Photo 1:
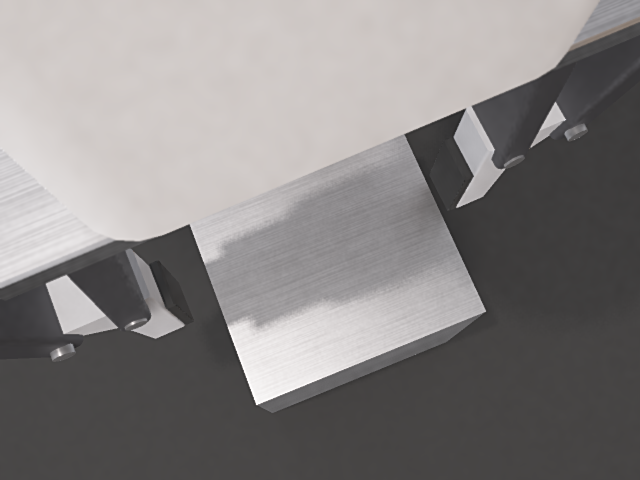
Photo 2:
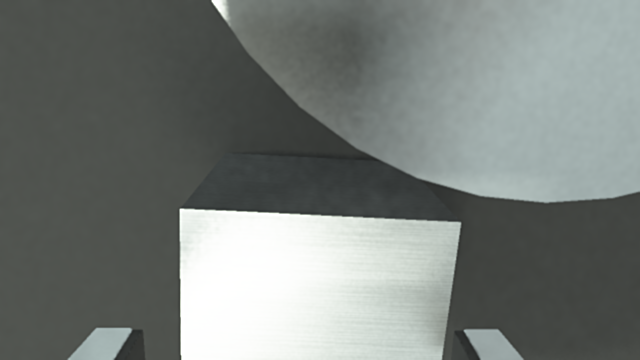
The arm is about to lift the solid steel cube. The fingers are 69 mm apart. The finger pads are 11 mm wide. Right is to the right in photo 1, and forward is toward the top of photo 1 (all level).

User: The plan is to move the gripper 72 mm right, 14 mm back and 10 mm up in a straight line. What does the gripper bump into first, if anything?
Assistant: Nothing
